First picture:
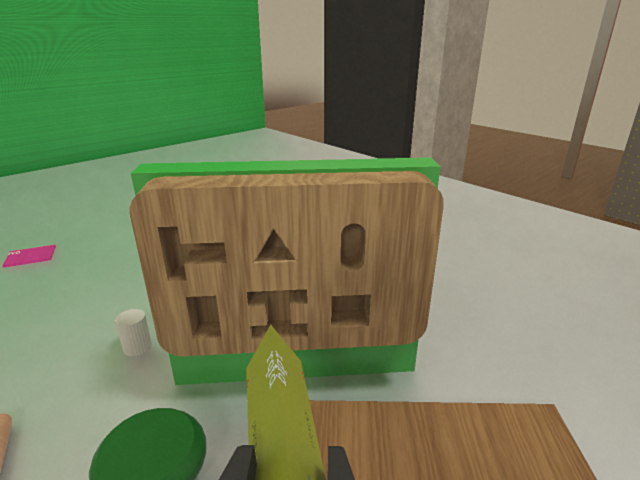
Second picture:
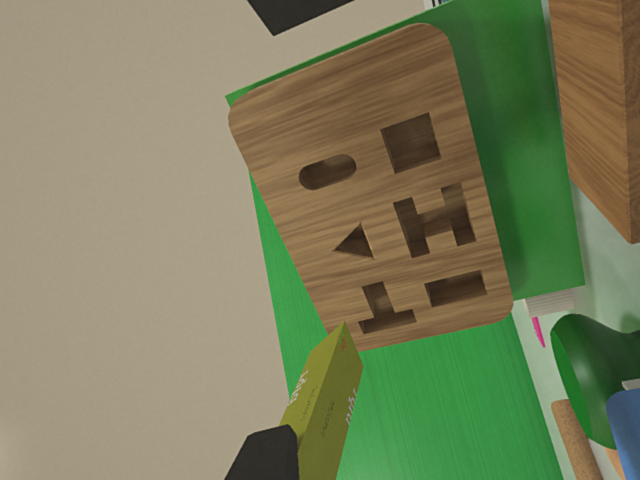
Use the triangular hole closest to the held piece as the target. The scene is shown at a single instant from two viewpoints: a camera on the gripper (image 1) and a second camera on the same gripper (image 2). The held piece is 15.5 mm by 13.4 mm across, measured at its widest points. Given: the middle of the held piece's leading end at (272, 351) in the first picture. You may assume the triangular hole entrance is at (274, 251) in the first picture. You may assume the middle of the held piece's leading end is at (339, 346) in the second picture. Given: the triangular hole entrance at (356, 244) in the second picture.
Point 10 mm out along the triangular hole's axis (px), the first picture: (274, 263)

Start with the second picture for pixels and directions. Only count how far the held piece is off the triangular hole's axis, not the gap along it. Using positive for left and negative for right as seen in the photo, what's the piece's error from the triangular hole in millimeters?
+1.1 mm

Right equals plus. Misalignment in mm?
-1.1 mm

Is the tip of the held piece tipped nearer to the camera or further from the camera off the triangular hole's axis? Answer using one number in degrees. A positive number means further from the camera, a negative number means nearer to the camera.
3

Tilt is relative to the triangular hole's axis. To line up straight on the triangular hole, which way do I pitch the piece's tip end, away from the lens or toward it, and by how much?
Toward the lens, 3°
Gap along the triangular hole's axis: 60.4 mm
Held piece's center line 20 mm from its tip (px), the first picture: (279, 402)

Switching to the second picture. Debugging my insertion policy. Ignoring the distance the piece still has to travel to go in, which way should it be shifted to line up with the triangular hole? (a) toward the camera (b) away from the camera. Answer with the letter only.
b

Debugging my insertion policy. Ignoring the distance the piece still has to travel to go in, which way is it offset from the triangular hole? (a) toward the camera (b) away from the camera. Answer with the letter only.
a
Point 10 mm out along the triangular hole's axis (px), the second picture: (354, 257)
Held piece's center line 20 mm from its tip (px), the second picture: (321, 398)
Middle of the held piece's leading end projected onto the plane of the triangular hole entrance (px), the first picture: (277, 249)
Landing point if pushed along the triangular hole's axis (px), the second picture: (353, 242)

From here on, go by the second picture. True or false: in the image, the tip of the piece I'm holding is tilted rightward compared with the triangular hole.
True

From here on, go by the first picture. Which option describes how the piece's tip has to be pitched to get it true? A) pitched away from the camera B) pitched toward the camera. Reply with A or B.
B

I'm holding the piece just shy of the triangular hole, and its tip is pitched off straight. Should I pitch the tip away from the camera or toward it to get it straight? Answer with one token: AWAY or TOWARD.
TOWARD

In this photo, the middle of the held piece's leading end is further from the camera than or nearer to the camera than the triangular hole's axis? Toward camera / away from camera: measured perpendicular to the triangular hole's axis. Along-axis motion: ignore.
Nearer

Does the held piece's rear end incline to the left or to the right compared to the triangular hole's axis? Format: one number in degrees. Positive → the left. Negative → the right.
-6

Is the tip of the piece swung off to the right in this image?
No.
